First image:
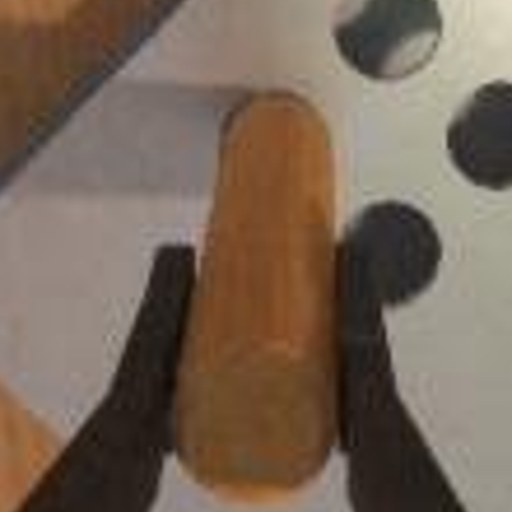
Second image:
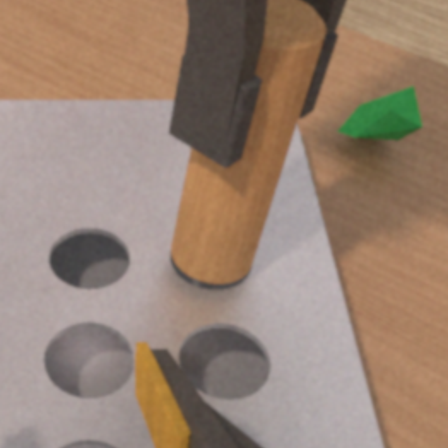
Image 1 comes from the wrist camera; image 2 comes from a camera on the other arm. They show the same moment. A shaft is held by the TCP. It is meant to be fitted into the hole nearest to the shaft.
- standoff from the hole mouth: 0.9 mm
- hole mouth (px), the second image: (211, 258)

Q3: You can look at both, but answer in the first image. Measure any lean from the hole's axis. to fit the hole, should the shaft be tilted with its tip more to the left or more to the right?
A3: left

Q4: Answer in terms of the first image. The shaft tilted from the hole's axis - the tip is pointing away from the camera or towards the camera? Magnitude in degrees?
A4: 0.5° away

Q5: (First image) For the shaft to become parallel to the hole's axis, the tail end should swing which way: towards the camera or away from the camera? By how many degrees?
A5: 0.5° away
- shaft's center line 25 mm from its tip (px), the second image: (229, 185)
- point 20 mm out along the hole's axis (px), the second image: (221, 204)

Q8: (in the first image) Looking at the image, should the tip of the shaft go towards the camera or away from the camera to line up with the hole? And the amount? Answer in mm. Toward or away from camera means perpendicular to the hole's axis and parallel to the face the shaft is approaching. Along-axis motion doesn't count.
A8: 0.4 mm away
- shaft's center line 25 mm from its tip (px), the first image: (272, 222)
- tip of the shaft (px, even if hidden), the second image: (210, 258)
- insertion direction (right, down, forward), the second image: [0.02, 0.65, 0.76]
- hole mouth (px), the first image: (273, 146)
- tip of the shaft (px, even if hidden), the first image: (278, 146)
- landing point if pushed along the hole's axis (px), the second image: (209, 261)
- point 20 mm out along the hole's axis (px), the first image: (277, 205)
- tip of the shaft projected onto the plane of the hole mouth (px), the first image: (278, 143)

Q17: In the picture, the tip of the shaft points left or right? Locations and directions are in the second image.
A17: left

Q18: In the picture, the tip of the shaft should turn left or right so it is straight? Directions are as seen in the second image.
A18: right
